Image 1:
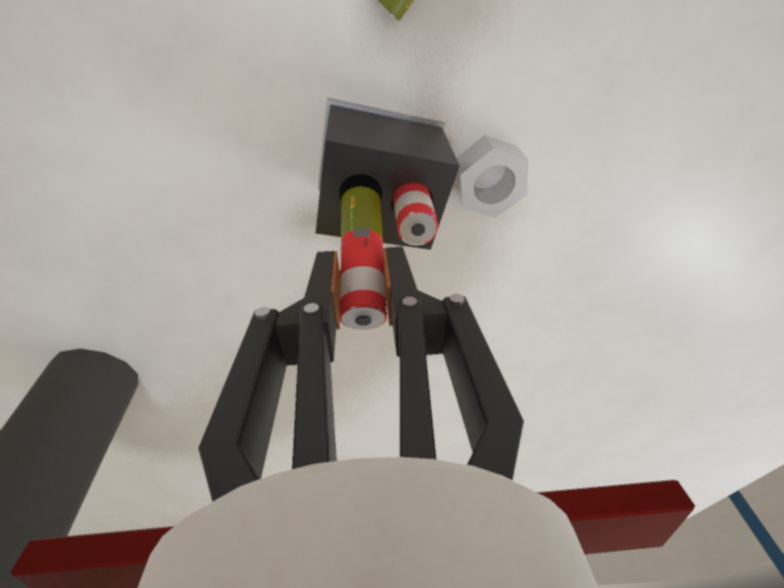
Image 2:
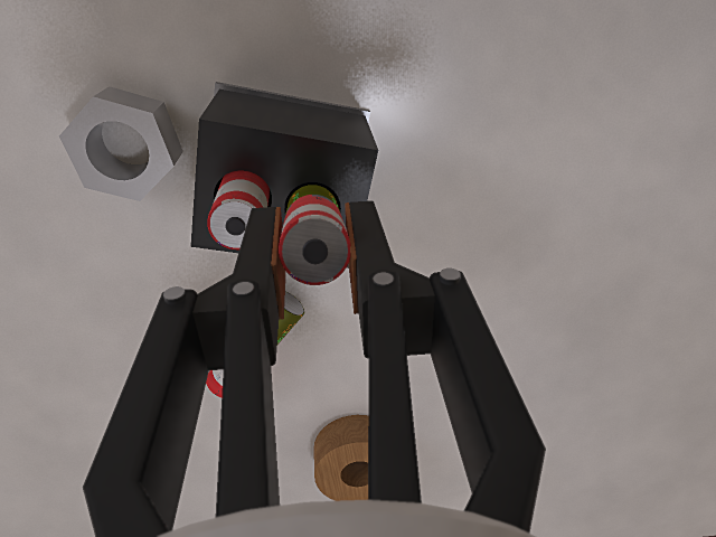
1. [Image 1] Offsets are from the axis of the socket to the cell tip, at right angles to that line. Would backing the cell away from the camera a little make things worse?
Yes

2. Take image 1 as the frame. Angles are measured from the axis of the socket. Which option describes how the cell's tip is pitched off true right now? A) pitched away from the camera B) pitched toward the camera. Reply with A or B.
B
